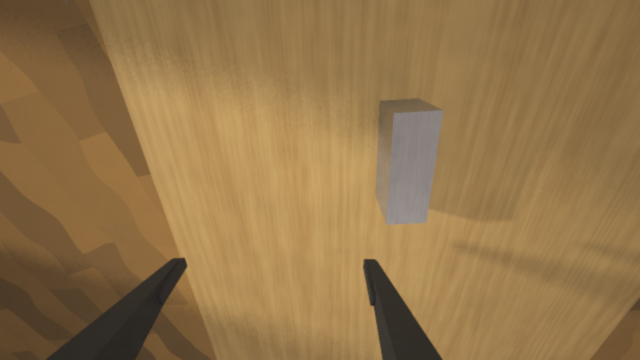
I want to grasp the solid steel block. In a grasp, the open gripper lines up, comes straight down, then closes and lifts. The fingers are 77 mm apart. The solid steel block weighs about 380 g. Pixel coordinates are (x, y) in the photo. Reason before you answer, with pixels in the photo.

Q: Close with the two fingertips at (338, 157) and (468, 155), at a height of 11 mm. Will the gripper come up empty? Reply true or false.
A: Way in: clear.
The fingers overlap it by 22 mm from their tips.
Width at the pads: 22 mm
Once gripped, the pads press on it head-on.
Weight: about 380 g
Center of mass: (402, 161), 1 mm horizontally from the middle of where it's gripped
The pads can hold that.
Answer: false
